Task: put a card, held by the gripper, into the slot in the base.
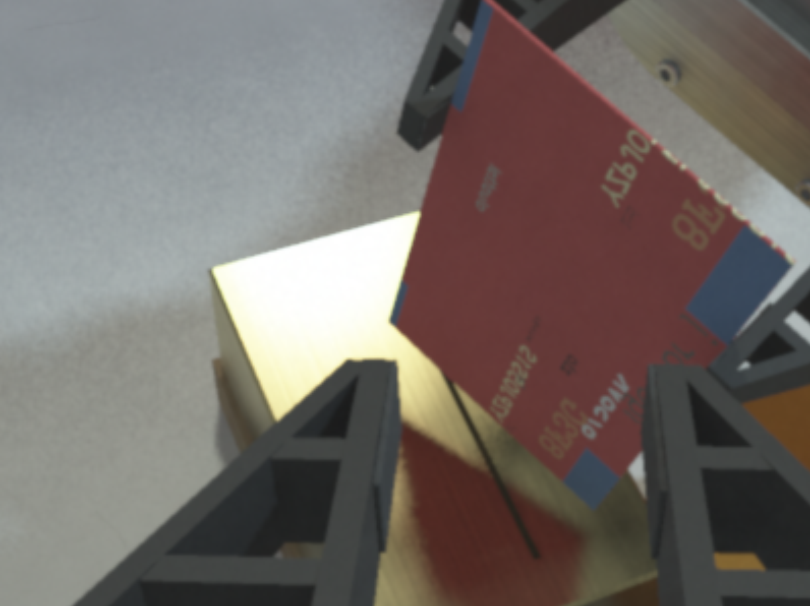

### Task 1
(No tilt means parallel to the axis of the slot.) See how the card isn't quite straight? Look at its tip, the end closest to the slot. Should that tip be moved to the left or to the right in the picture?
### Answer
Right
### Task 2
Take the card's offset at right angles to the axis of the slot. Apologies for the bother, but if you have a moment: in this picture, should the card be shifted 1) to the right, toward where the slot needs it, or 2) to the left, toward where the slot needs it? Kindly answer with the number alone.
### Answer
2
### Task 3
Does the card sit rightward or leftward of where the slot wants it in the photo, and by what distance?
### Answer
Rightward, 1.1 mm
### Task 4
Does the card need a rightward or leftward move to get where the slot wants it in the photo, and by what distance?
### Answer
Leftward, 1.1 mm
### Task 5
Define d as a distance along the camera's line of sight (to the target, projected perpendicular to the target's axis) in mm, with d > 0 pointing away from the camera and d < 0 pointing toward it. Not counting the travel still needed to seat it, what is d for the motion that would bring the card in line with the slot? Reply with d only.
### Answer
-1.0
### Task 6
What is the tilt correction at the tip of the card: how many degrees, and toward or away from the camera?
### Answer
4° toward the camera
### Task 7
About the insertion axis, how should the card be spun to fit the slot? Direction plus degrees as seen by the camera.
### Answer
CW 25°
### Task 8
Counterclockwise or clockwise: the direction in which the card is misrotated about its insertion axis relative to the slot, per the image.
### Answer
counterclockwise
